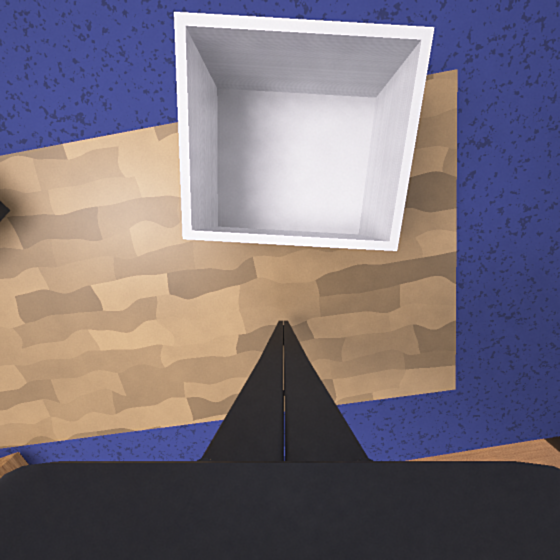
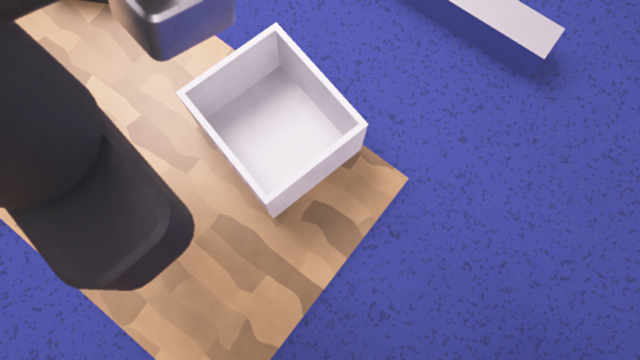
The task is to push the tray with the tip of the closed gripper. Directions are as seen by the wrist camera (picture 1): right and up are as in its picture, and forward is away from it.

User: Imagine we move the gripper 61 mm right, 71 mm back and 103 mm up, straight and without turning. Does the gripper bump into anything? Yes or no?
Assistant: Yes

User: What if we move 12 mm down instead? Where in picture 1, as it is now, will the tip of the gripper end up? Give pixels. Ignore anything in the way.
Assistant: (283, 342)

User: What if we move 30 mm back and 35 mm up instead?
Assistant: (284, 269)
